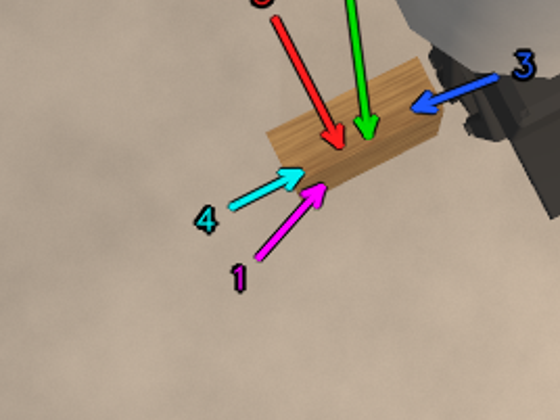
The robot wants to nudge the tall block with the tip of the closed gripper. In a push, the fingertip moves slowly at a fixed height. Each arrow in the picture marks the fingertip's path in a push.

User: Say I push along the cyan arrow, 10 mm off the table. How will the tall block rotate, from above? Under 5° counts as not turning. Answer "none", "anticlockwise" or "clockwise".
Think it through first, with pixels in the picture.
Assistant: The push goes from (232, 206) to (299, 172).
In the picture, it goes mostly right.
The center of mass is at (356, 134). Projected to the push's height, it's at (358, 143).
The push's line passes through the center of mass.
Pushing right, through the center of mass, slides it with almost no turn.
Answer: none
